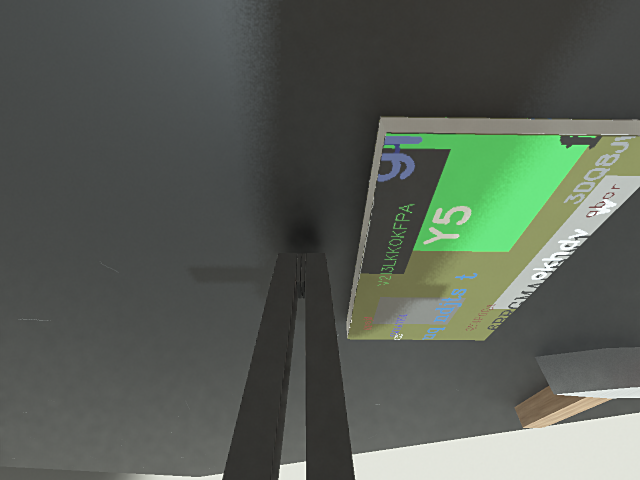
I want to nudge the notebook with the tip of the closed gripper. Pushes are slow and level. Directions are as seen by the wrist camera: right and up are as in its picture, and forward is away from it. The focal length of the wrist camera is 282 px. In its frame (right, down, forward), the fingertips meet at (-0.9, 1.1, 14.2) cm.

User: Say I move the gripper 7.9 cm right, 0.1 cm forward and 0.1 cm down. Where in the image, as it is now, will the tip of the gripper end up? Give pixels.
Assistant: (459, 264)

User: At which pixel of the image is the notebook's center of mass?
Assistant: (450, 266)

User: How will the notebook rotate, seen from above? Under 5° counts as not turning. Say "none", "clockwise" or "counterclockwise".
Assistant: none

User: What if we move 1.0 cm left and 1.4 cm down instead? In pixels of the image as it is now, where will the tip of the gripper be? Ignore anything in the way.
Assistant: (283, 291)

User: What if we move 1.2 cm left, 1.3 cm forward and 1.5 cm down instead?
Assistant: (282, 288)
